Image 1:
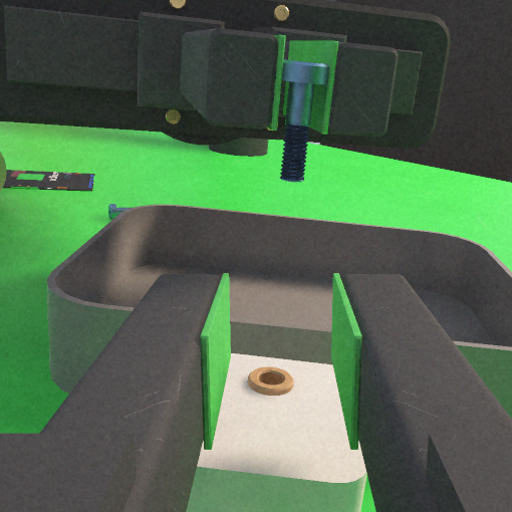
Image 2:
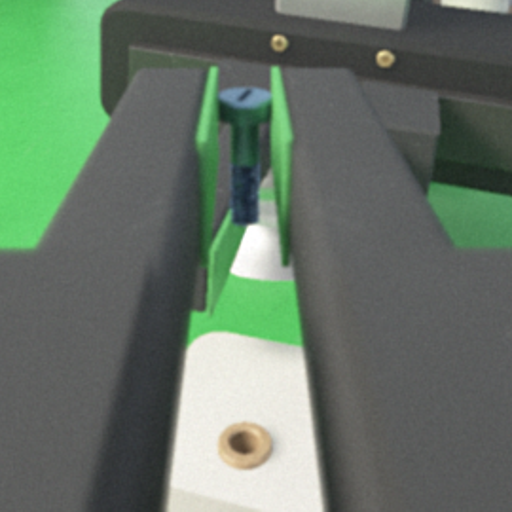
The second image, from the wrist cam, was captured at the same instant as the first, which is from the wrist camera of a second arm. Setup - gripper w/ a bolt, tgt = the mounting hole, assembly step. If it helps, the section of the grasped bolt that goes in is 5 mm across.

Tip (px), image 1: (291, 179)
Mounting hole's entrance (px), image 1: (271, 377)
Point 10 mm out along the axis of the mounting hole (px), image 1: (275, 336)
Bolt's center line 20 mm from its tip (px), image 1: (302, 73)
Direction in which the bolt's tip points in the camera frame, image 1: [-0.10, 0.94, 0.32]
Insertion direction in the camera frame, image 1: [-0.10, 0.94, 0.32]
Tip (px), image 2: (244, 220)
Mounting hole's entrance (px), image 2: (244, 440)
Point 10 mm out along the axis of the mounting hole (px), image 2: (244, 394)
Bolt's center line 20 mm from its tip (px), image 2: (245, 107)
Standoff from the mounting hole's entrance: 44.2 mm
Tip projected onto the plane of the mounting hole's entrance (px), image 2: (244, 440)
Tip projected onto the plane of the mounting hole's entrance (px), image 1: (271, 377)
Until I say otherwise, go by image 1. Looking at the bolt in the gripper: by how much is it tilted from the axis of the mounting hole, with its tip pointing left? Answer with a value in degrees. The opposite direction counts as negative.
0
